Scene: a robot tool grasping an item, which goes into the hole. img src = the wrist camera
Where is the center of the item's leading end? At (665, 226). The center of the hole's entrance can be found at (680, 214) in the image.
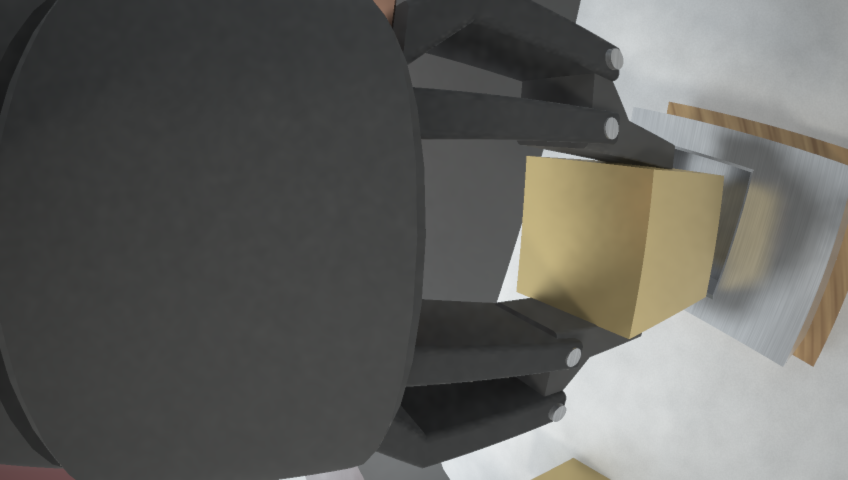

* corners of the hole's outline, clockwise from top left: (645, 140), (750, 171), (711, 295), (618, 249)
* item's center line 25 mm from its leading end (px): (628, 232)
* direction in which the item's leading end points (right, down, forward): [0.84, -0.09, 0.53]
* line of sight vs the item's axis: 26°
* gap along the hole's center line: 9.6 mm
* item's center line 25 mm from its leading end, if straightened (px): (625, 227)
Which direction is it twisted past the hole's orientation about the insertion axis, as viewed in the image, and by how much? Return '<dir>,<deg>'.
counterclockwise,9
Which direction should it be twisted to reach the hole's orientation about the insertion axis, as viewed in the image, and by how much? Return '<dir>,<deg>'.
clockwise,9
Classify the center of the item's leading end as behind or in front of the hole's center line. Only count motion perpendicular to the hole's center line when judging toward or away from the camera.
behind
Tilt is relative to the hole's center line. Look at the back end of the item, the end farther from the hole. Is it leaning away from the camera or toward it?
Toward it
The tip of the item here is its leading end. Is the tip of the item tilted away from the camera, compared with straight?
Yes
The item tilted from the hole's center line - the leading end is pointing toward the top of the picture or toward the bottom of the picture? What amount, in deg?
3° up
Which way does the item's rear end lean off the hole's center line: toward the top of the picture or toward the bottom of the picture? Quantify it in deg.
3° down
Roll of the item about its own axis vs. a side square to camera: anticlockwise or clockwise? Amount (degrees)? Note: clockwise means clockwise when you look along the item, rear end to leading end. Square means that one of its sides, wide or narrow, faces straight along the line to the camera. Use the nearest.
19° clockwise
